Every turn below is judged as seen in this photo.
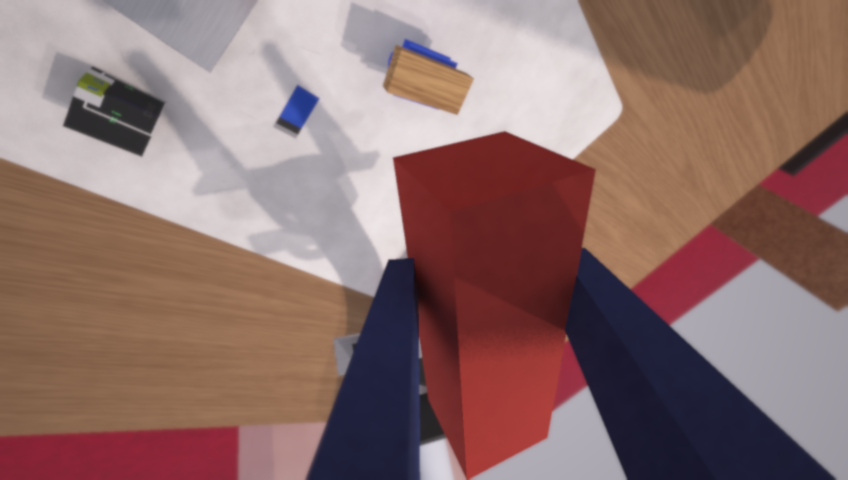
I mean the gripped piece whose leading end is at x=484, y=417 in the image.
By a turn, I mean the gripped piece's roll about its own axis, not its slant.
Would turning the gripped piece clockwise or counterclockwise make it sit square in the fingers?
clockwise
